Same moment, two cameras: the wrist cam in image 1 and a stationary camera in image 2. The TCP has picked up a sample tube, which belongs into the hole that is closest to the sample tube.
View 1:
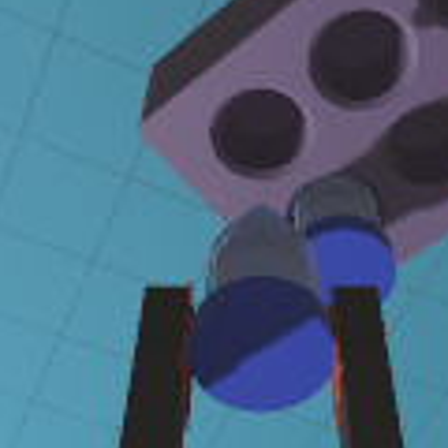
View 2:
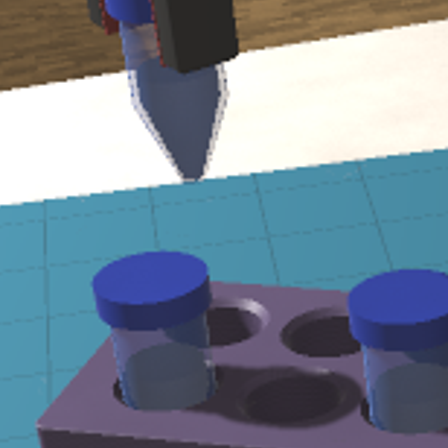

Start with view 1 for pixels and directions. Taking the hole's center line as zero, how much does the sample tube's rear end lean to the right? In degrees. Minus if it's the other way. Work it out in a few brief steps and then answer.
Tip at x=261, y=213
50 mm back along its center line: x=261, y=347
If it were straight, that would be at x=261, y=347
The difference has a component of 0.0 px to the left
At about 5.11 px/mm, that's 0.0 / 5.11 = 0.0 mm
Its rear end leans asin(0.0 / 50) = 0° that way
=> 0
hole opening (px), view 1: x=262, y=134
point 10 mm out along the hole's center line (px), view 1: x=262, y=151
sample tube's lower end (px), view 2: x=193, y=179
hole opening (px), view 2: x=216, y=322
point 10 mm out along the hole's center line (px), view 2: x=210, y=288
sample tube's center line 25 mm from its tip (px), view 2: x=178, y=85
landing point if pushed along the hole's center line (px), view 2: x=215, y=321
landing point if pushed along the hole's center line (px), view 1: x=261, y=134
